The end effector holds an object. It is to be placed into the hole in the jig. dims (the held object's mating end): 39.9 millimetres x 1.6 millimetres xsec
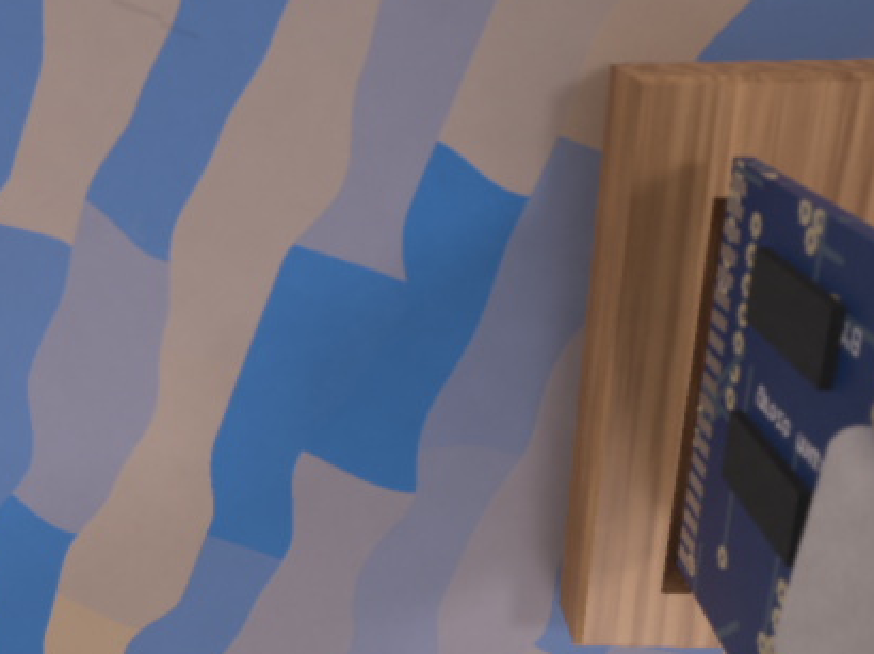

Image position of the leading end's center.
(711, 374)
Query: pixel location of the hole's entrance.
(701, 409)
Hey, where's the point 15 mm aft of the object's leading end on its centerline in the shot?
(774, 448)
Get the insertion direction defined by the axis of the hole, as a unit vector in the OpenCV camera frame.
[0.07, -0.37, 0.93]
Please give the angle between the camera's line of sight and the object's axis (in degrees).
29
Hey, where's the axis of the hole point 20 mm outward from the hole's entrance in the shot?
(783, 514)
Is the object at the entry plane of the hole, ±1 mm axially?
No
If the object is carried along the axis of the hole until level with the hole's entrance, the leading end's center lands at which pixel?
(698, 358)
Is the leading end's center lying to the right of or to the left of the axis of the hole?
Left
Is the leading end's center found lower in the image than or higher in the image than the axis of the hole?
Higher
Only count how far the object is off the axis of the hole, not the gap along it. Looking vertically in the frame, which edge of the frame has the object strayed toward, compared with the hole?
The top edge
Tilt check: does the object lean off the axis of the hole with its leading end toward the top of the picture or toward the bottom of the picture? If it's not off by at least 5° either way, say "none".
none
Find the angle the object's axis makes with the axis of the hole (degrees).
0
